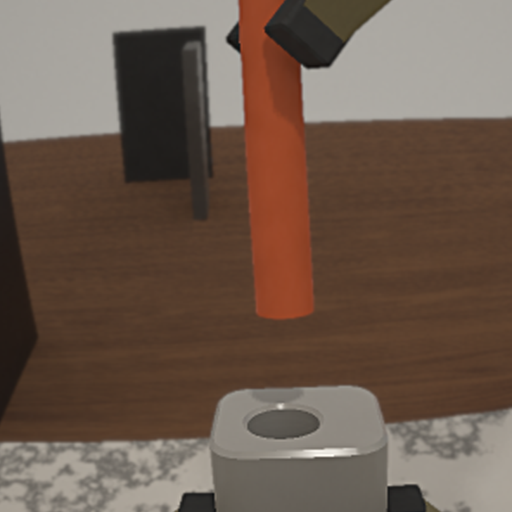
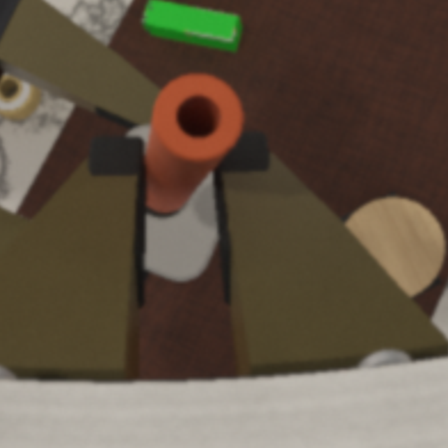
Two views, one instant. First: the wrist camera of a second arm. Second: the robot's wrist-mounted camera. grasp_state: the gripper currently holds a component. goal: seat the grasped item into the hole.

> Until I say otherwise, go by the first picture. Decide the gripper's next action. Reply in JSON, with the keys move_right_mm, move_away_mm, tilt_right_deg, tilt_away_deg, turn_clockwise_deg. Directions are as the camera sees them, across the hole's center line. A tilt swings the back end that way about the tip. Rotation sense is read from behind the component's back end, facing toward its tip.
{"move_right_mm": -1.2, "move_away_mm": -1.0, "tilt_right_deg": 1, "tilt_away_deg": -2, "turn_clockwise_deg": 0}
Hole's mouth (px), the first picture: (283, 420)
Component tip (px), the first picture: (285, 310)
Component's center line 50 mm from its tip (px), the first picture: (268, 12)
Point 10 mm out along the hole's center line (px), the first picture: (280, 368)
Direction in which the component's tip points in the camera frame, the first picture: [0.05, 0.99, 0.15]
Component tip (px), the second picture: (165, 187)
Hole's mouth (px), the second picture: (162, 188)
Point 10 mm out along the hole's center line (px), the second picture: (162, 185)
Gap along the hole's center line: 20 mm
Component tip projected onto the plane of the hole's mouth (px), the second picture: (164, 195)
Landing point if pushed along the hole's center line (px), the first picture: (289, 417)
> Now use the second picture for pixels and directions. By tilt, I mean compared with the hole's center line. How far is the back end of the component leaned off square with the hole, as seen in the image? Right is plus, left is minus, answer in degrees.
2°
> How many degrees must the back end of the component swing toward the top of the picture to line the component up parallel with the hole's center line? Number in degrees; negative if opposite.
-1
